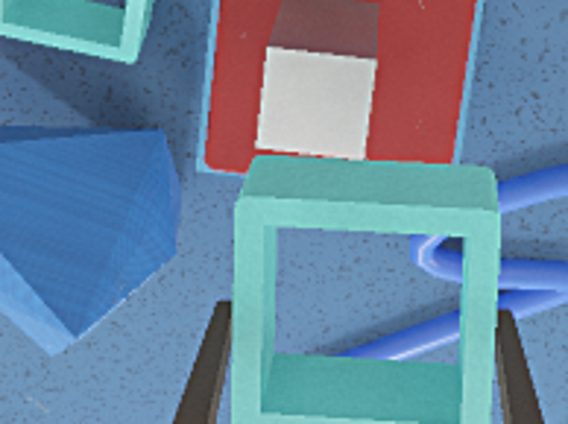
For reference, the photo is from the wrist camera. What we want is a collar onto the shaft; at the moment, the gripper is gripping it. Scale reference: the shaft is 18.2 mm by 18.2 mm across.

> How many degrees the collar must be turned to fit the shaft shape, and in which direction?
5° clockwise
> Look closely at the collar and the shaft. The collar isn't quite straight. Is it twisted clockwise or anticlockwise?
anticlockwise
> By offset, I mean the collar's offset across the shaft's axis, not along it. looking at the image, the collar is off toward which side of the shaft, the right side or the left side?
the right side
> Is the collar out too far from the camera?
Yes
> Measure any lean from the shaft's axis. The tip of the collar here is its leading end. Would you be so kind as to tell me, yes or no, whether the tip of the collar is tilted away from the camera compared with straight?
Yes
